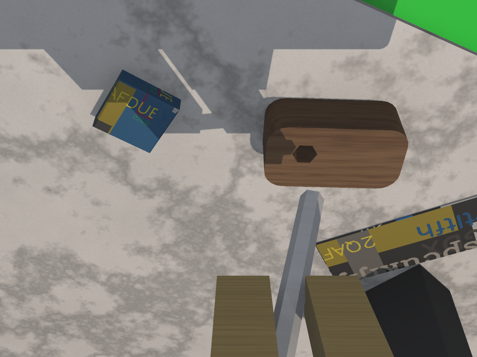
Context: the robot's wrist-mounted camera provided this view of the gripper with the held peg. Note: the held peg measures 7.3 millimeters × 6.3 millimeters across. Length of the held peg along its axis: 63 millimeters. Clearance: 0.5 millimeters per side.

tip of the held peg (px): [312, 197]
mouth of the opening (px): [304, 154]
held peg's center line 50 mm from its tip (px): [282, 343]
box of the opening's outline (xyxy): [292, 145, 316, 162]
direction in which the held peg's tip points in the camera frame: [0.24, -0.70, 0.68]
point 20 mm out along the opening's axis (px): [310, 194]
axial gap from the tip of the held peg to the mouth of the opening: 24.2 mm
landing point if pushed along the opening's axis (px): [305, 148]
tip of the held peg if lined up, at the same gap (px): [311, 203]
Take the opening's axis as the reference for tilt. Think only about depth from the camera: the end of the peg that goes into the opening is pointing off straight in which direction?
Toward the camera
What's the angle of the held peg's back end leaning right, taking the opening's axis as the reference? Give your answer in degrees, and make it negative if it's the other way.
-14
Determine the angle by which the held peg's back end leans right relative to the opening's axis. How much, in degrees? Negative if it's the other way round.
-14
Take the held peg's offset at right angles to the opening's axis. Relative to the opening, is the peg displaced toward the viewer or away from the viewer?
Toward the viewer
